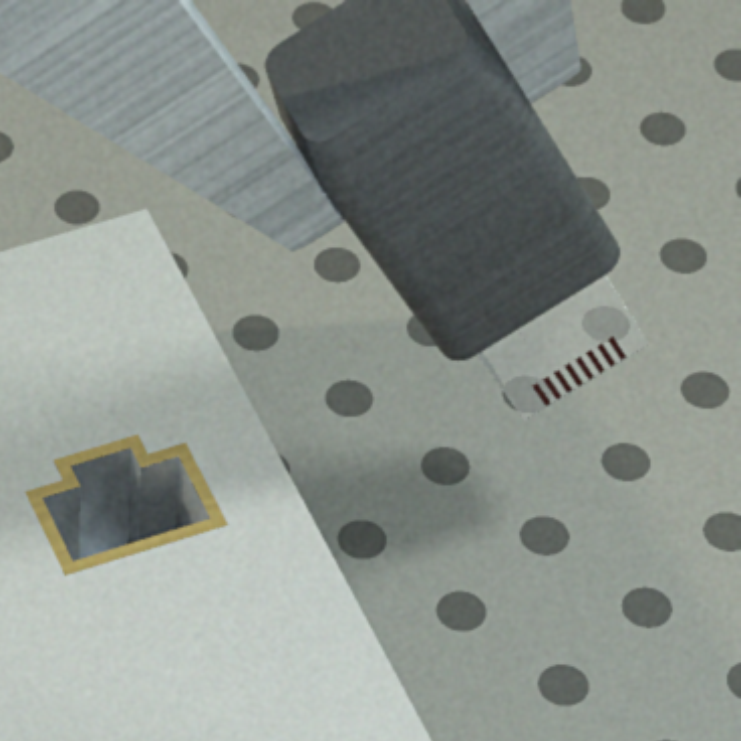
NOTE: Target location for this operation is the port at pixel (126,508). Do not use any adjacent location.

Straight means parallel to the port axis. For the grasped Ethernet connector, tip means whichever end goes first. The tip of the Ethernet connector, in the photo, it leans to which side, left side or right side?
right
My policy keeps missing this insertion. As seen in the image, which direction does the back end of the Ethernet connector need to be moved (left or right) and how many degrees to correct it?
Right, 23.2 degrees
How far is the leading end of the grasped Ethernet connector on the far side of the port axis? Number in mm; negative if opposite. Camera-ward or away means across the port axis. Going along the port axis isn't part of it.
17.0
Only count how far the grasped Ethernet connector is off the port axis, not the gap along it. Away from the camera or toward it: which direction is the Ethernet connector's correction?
Toward the camera.
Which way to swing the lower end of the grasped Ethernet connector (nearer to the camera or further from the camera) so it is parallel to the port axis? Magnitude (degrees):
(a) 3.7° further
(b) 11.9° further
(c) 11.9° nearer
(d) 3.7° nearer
c
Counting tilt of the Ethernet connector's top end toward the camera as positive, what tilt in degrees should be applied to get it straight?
-11.9°
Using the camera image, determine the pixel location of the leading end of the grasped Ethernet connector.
(570, 355)
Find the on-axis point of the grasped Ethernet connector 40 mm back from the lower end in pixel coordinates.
(399, 103)
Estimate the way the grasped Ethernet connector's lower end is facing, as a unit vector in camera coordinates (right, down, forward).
[0.47, 0.42, 0.77]
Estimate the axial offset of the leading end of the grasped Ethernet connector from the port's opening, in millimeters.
3.7 mm
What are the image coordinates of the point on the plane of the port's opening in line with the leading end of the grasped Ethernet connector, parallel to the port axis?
(565, 383)
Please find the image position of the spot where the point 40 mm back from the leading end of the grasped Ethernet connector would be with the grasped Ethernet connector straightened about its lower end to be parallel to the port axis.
(628, 6)
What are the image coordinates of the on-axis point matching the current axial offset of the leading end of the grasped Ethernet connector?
(126, 480)
